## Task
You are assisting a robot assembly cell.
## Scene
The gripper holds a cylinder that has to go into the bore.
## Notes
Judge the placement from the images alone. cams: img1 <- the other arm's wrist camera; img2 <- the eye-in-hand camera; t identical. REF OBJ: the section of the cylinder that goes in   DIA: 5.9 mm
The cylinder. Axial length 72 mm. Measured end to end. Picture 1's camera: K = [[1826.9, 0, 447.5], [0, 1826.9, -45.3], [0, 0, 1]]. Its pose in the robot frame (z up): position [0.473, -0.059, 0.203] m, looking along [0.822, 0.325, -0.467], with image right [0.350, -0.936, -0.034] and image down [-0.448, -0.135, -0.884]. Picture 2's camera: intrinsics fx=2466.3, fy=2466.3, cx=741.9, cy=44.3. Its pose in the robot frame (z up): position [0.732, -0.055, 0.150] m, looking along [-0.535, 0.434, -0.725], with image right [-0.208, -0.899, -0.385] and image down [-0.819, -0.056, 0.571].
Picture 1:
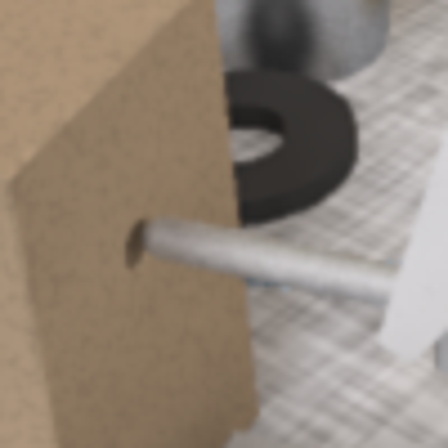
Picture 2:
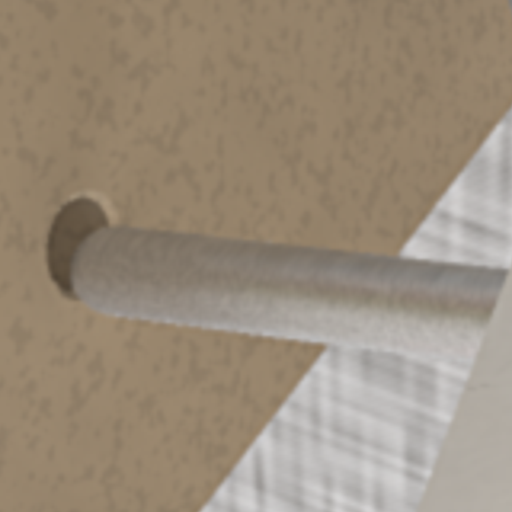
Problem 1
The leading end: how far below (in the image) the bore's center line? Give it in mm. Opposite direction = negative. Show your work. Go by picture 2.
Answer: Leading end at (82, 266), bore at (84, 245)
Gap along the axis ≈ 1.4 mm
Pushed straight in, it lands at (65, 264)
Its miss has a component of 20.9 px down in the image
Scale that way ≈ 15.2 px/mm
Offset = 20.9 / 15.2 = 1.4 mm
Final answer: +1.4
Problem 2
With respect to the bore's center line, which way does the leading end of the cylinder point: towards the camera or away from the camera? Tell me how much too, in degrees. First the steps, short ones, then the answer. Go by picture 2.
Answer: If it were straight, the cylinder would be seen about 50° from end-on
It's seen about 50° from end-on
Its rear end leans 50 - 50 = 0°
Final answer: 0 degrees
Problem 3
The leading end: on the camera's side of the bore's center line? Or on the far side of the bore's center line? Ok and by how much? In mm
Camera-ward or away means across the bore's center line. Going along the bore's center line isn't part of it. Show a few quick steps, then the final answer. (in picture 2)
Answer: Picture 2: leading end at (82, 266), bore at (84, 245)
Picture 1: leading end at (146, 234), bore at (138, 245)
Let g be the gap along the axis, d the offset away from picture 2's camera, and s the offset downward in picture 2
s ≈ 1.4 mm
In picture 2 it looks 0.0 mm out along the axis: 0.76 g + 0.64 d = 0.0
In picture 1 it looks -1.7 mm across the axis (down is positive): 1.0 d - 0.05 s = -1.7
Solving: g = 1.4 mm, d = -1.6 mm
Final answer: Camera's side, 1.6 mm
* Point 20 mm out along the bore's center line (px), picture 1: (273, 274)
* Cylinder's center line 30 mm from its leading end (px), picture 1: (352, 277)
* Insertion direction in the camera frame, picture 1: [-0.94, -0.14, 0.32]
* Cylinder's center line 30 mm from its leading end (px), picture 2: (470, 313)
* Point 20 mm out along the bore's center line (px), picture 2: (333, 274)
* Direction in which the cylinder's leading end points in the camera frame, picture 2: [-0.90, -0.06, 0.43]
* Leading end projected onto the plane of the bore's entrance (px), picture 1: (137, 232)
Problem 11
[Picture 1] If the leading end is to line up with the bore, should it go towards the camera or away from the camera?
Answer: Away
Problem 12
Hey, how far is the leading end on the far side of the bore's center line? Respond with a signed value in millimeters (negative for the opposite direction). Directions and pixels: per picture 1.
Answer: -1.3
